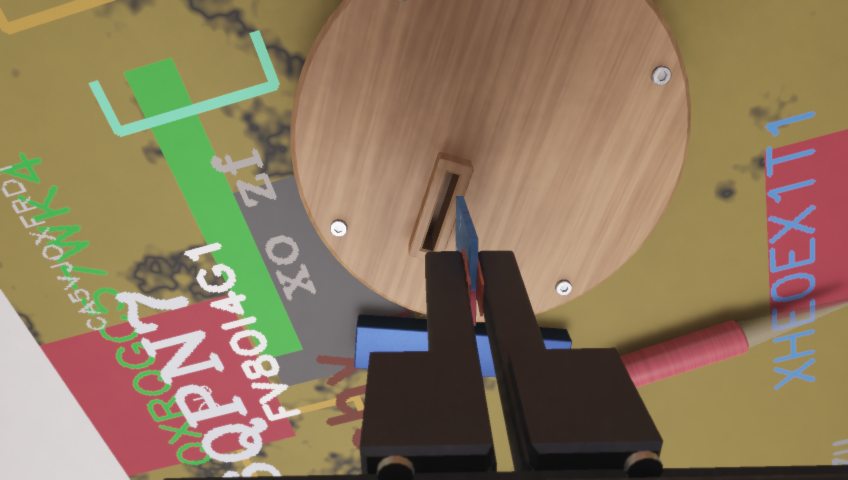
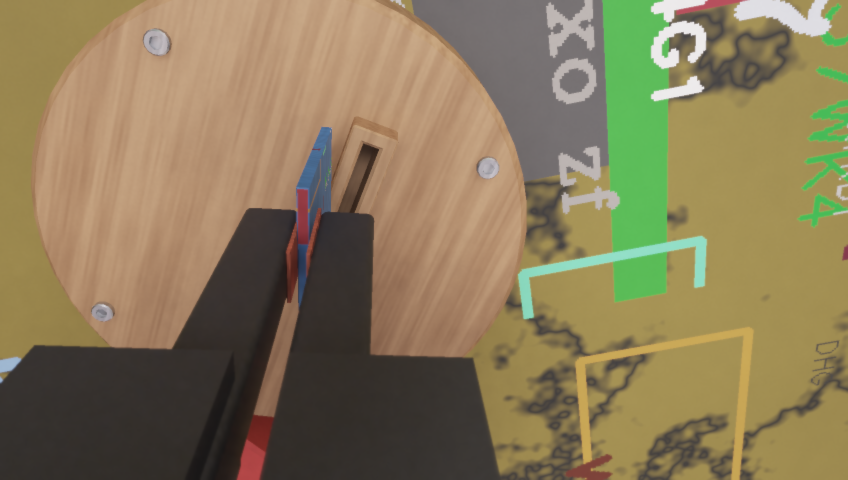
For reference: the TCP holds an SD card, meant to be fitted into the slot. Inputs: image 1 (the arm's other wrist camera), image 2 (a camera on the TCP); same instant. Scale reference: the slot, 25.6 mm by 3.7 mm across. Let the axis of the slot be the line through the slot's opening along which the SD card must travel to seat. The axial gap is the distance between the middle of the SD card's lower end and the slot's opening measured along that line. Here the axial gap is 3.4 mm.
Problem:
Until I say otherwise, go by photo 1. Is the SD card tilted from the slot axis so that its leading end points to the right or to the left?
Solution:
Left
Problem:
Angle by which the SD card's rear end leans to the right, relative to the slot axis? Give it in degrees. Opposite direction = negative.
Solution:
+2
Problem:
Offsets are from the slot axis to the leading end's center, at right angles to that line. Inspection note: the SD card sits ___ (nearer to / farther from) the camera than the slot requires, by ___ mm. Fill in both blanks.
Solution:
Farther from, 6.1 mm
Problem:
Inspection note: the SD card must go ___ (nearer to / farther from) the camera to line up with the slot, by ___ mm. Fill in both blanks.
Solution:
Nearer to, 6.1 mm
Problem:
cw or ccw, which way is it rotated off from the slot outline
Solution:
ccw
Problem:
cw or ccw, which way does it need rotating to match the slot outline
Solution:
cw
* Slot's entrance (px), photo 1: [440, 213]
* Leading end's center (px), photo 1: [459, 234]
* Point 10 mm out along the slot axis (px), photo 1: [442, 227]
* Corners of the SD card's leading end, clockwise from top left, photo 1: [456, 195], [463, 195], [461, 270], [455, 270]
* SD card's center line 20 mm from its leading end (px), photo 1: [467, 263]
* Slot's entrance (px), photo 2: [351, 197]
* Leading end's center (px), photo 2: [326, 180]
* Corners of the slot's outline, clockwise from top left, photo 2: [363, 144], [379, 150], [341, 247], [326, 242]
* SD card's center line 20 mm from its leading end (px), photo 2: [313, 221]
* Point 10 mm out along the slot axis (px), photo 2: [349, 216]
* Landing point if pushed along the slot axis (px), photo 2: [327, 174]
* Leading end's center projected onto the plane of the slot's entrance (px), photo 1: [458, 229]
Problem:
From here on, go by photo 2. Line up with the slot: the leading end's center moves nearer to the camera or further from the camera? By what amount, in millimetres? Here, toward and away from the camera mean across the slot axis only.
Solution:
4.3 mm further
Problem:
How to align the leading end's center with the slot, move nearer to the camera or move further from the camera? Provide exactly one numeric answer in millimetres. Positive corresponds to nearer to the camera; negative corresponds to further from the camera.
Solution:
-4.3
